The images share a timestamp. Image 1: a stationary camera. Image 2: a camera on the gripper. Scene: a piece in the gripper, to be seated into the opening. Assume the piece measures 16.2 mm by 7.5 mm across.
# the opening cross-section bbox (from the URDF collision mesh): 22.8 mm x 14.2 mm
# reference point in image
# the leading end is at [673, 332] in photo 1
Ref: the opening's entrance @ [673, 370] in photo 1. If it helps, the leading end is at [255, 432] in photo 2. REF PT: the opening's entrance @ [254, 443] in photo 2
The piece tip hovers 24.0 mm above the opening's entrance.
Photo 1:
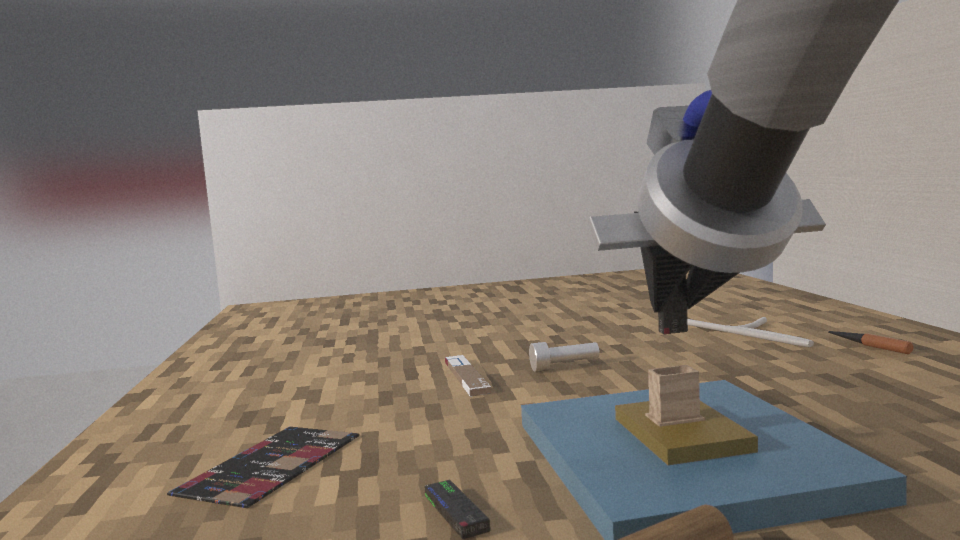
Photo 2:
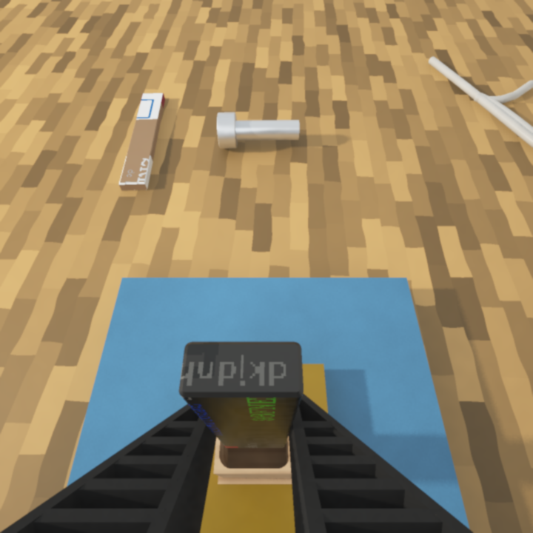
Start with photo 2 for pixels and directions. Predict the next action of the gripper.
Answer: It's lined up and straight, so slide it straight in.
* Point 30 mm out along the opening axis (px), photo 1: [671, 322]
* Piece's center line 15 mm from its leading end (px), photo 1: [672, 308]
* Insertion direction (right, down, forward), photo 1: [0.07, 0.99, 0.14]
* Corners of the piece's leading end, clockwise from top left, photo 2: [227, 419], [282, 419], [283, 445], [226, 445]
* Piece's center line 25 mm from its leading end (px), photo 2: [251, 414]
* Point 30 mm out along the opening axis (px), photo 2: [251, 428]
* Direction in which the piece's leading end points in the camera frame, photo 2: [0.00, 0.54, 0.84]
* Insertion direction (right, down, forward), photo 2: [0.00, 0.54, 0.84]
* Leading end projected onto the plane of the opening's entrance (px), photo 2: [257, 443]
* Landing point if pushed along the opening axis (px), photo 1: [674, 370]

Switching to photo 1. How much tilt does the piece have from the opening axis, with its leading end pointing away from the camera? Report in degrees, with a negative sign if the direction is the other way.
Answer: 0
